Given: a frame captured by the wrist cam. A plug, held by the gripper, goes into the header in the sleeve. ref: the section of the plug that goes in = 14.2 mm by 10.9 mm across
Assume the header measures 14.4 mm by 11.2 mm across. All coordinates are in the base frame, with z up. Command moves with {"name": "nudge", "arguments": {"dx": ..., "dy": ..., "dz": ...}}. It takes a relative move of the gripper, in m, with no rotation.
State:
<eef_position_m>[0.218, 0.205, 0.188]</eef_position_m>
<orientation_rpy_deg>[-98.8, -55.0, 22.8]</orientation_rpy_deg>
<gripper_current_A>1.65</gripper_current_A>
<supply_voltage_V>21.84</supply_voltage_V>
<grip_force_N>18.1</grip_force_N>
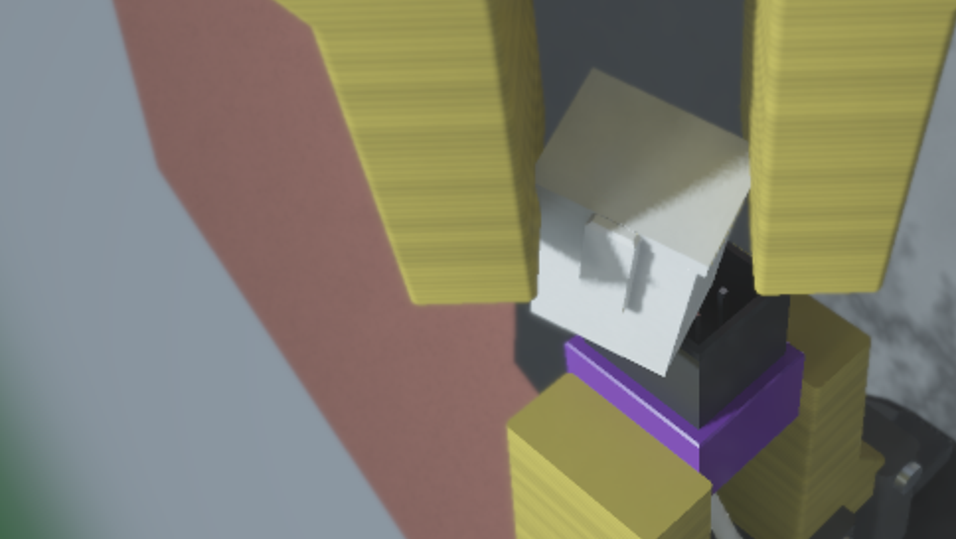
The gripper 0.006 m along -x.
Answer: {"name": "nudge", "arguments": {"dx": -0.006, "dy": 0.000, "dz": 0.000}}
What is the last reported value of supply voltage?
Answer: 21.84 V
